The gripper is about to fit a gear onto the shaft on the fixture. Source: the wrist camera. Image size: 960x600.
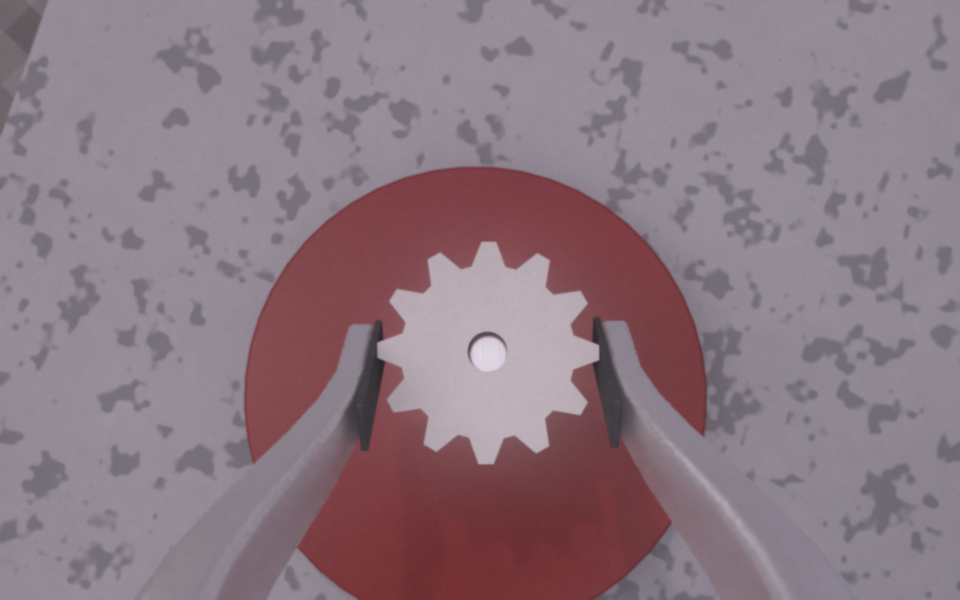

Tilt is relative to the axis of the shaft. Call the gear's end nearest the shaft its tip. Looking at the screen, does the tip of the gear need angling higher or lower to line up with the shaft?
Higher
